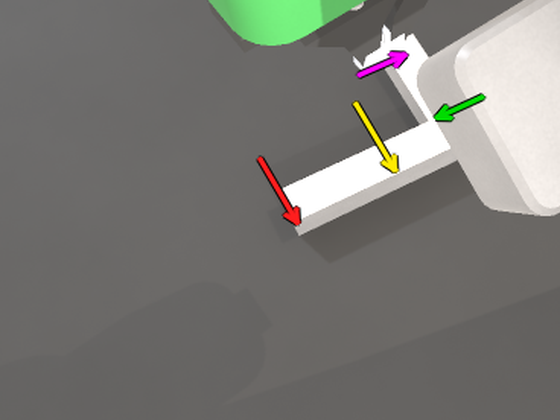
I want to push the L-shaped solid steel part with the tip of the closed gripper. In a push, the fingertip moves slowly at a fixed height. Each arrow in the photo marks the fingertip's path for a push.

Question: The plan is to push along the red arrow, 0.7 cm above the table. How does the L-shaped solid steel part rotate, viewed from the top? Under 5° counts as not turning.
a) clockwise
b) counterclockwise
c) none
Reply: b
